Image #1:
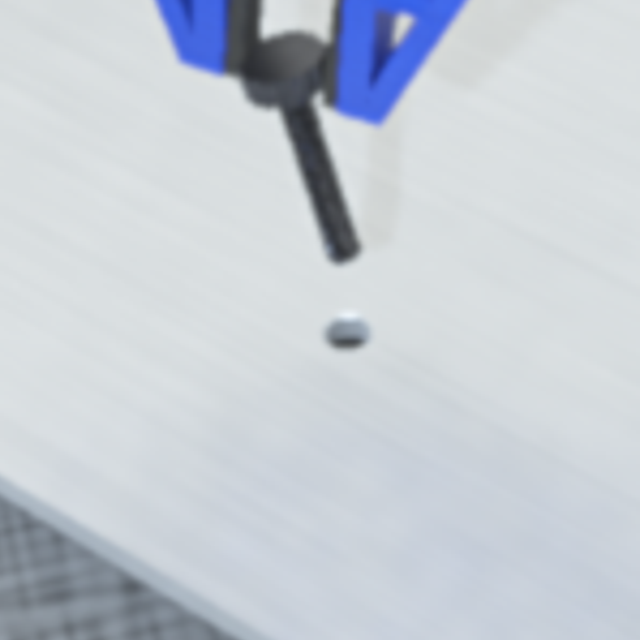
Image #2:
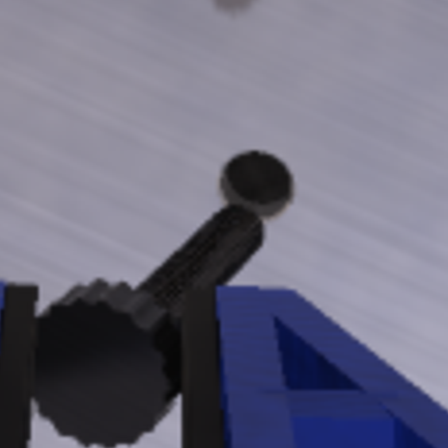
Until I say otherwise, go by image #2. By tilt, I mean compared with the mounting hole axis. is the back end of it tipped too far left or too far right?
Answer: left
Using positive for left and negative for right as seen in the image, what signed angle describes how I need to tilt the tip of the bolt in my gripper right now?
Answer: 11.9°
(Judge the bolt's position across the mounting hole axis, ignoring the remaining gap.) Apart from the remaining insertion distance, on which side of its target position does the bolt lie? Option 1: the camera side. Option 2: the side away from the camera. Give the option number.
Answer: 1
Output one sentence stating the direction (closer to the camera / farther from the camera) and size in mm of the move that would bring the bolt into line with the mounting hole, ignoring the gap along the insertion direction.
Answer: Move it 0.6 mm farther from the camera.
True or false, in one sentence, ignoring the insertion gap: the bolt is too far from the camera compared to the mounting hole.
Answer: False, it is not too far from the camera.
